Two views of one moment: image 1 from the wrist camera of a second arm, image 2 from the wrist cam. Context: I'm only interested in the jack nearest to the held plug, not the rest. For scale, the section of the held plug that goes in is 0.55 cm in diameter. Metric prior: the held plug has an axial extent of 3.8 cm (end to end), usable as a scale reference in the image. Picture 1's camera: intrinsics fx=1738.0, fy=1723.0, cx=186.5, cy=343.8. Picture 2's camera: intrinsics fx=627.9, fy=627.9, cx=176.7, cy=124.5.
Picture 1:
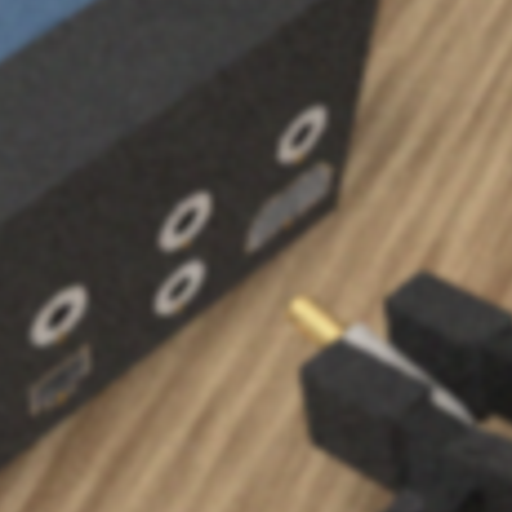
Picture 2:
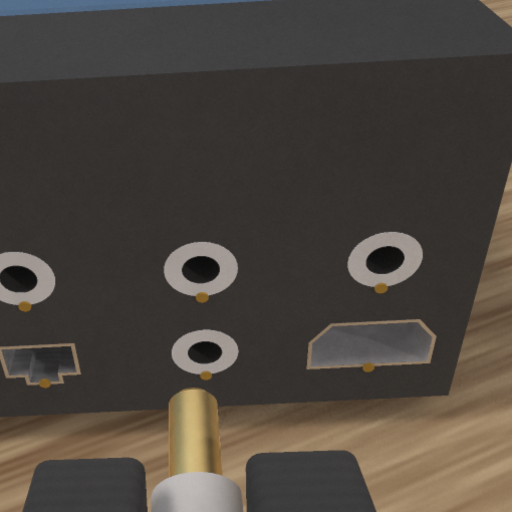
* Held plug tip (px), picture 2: [192, 398]
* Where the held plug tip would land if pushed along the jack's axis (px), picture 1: [178, 207]
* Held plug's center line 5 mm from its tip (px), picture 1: [316, 322]
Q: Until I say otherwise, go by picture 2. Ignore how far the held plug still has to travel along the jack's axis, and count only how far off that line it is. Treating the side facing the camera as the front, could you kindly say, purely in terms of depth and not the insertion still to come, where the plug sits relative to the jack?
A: In front of it
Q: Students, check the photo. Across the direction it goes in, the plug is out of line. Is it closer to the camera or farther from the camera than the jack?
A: Closer
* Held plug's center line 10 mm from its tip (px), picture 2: [196, 487]
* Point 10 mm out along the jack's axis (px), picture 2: [204, 320]
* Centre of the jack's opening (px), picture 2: [200, 269]
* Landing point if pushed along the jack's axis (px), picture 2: [186, 242]
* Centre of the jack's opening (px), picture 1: [185, 221]
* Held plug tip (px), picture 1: [293, 303]
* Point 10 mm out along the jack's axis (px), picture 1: [228, 257]
